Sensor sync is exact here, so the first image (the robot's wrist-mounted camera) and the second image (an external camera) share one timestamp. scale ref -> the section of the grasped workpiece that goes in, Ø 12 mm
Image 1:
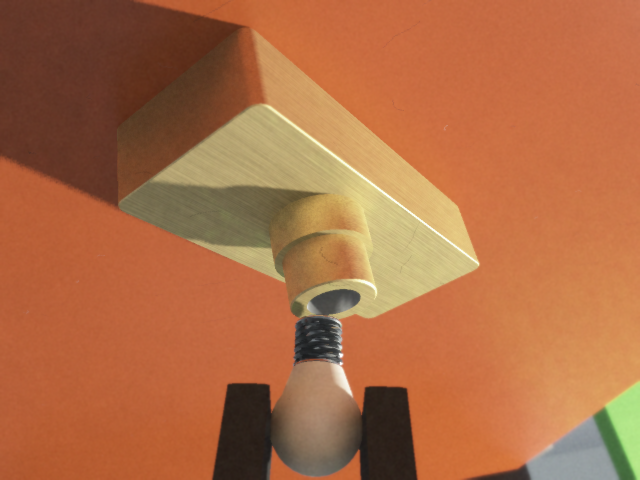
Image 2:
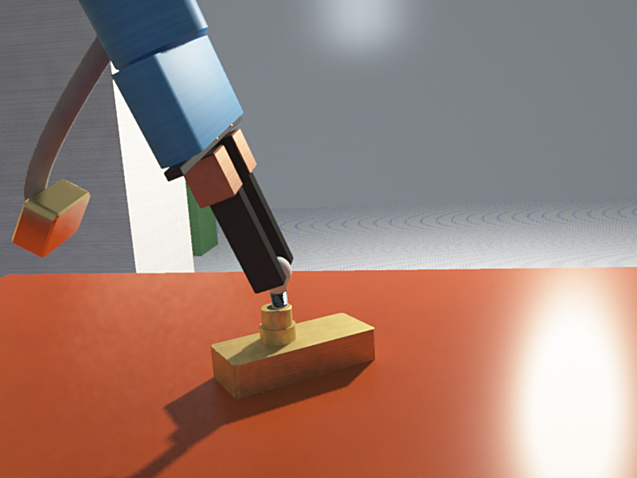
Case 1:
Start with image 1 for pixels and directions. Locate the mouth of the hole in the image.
[333, 302]
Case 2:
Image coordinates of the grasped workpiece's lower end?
[318, 323]
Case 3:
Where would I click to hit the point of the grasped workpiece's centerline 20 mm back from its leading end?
[316, 403]
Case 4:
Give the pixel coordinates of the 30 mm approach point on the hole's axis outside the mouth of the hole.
[360, 423]
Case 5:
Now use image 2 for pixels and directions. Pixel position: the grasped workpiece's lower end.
[279, 304]
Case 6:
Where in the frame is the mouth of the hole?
[276, 306]
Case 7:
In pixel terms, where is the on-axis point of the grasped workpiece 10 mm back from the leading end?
[278, 291]
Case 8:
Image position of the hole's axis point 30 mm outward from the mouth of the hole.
[272, 265]
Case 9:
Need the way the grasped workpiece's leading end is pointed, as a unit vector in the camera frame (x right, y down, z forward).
[0.07, 0.91, 0.40]
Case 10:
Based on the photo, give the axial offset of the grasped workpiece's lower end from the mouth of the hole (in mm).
3.2
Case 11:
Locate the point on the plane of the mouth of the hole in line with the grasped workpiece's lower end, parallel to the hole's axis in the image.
[280, 308]
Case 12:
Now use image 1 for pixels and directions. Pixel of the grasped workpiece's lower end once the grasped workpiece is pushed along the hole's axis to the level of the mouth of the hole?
[316, 312]
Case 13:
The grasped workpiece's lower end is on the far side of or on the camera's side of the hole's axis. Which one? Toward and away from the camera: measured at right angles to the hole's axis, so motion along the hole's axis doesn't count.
far side
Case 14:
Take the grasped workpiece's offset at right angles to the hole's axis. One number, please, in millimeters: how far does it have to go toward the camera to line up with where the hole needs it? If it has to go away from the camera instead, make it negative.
+3.3 mm
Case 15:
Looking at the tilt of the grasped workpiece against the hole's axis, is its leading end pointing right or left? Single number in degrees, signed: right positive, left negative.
11.6
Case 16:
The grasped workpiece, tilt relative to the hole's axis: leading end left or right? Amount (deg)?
11.6 deg right
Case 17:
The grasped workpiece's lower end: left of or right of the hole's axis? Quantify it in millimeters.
4.8 mm left
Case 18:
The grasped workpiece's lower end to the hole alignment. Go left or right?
right
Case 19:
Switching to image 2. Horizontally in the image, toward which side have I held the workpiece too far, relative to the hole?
The right.
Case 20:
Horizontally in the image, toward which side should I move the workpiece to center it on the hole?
The left.
